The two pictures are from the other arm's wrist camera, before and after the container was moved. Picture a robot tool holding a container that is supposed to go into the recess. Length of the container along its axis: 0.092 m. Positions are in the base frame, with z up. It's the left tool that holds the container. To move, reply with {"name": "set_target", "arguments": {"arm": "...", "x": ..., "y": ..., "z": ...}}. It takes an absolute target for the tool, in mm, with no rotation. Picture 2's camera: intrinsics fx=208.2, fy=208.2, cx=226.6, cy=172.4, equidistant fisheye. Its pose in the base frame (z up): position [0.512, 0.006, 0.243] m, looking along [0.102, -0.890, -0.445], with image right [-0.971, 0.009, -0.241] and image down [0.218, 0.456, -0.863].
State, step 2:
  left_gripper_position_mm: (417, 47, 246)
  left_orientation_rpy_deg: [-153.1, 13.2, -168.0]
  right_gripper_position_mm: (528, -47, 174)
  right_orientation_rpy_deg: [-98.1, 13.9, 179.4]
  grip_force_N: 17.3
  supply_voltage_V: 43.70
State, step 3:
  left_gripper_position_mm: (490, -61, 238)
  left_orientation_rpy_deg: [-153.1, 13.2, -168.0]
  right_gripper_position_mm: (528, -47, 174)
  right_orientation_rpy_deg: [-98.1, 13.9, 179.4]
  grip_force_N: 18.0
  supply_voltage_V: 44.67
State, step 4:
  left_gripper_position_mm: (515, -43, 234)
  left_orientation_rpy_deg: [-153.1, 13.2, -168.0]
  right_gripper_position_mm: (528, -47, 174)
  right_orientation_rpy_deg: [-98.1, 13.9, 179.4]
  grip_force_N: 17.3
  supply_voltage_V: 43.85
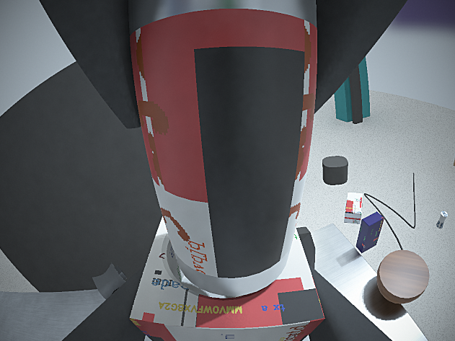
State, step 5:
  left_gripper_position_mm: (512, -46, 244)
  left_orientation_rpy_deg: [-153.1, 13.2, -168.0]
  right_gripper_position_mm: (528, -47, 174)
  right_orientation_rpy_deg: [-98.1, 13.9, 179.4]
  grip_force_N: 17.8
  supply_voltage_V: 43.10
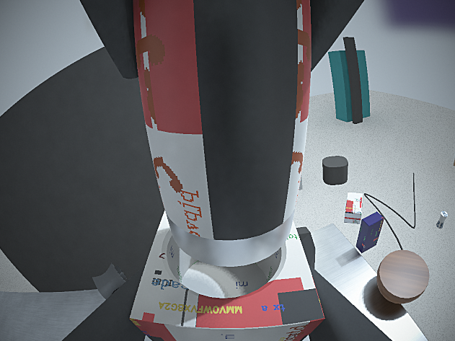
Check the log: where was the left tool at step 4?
(515, -43, 234)
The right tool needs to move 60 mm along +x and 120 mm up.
{"name": "set_target", "arguments": {"arm": "right", "x": 588, "y": -47, "z": 294}}
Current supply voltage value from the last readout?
43.10 V
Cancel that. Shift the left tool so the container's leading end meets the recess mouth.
{"name": "set_target", "arguments": {"arm": "left", "x": 517, "y": -48, "z": 233}}
